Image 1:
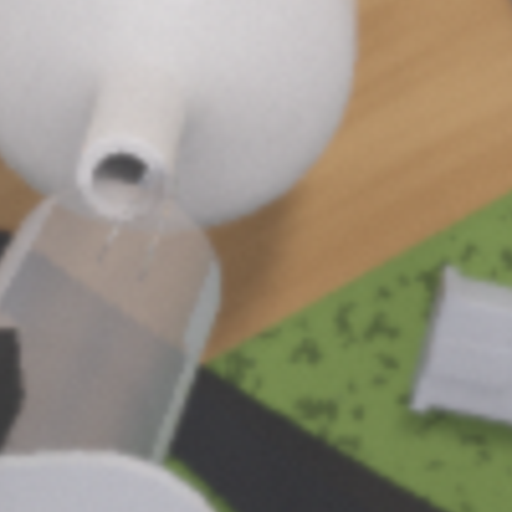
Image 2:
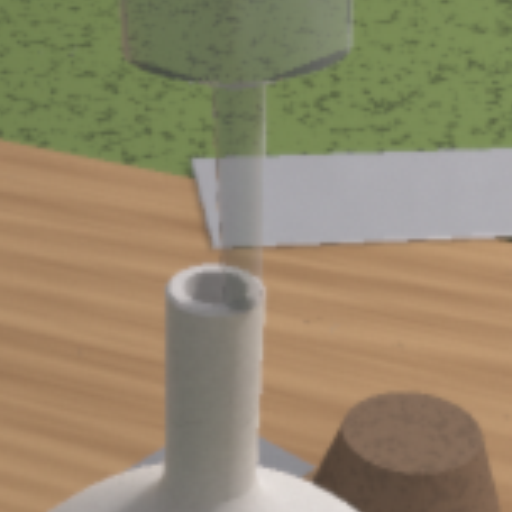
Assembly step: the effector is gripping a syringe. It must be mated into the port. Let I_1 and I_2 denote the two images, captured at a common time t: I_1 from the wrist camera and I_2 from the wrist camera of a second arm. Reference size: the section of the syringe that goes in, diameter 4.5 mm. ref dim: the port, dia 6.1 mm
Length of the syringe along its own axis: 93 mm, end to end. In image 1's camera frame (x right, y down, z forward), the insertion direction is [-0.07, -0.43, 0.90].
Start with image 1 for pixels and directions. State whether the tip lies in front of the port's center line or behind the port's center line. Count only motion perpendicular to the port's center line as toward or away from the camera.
in front

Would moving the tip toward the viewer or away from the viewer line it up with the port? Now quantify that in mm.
1.2 mm away

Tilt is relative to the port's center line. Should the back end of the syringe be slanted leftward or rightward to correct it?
It should be slanted rightward.

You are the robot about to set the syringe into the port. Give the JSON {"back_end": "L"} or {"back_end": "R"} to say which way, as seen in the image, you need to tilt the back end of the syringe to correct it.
{"back_end": "R"}

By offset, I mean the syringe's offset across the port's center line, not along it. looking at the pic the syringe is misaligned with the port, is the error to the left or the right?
to the right

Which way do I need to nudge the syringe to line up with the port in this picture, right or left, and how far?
Left, 3.8 mm
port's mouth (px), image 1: [122, 180]
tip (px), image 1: [161, 180]
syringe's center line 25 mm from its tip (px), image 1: [113, 283]
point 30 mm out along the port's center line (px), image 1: [89, 308]
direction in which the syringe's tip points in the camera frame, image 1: [0.02, -0.43, 0.90]
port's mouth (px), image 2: [215, 287]
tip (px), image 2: [242, 301]
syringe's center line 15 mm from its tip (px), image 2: [239, 147]
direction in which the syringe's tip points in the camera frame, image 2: [0.03, 0.86, 0.52]
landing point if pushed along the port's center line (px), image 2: [242, 304]
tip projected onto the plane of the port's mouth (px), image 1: [162, 178]

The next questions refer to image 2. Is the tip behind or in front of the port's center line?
in front

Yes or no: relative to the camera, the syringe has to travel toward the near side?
No

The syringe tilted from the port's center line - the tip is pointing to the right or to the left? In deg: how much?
3° right

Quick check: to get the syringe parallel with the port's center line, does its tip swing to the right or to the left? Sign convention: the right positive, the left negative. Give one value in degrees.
-3
